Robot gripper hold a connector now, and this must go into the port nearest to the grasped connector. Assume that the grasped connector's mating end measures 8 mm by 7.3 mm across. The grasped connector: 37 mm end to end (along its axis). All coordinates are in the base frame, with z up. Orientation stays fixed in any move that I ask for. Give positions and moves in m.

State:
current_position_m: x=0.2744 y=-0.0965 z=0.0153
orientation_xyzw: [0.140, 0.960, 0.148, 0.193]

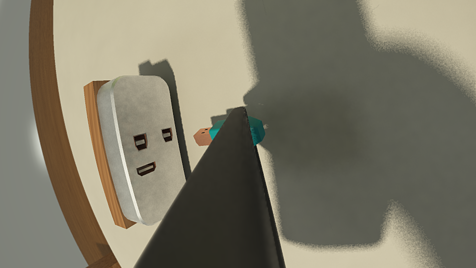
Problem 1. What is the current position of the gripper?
x=0.2744 y=-0.0965 z=0.0153
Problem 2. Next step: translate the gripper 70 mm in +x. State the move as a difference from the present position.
x=0.0700 y=0.0000 z=0.0000
